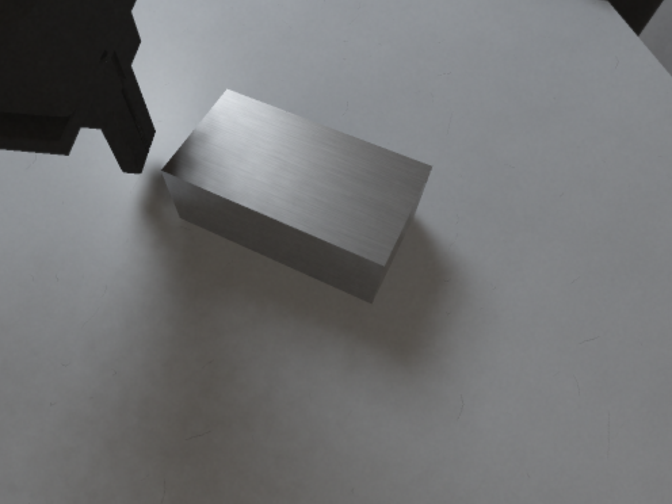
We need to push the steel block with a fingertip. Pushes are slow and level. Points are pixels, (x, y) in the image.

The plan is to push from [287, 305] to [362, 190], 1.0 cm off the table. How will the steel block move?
It slides, and turns counterclockwise by about 55° (seen from above).
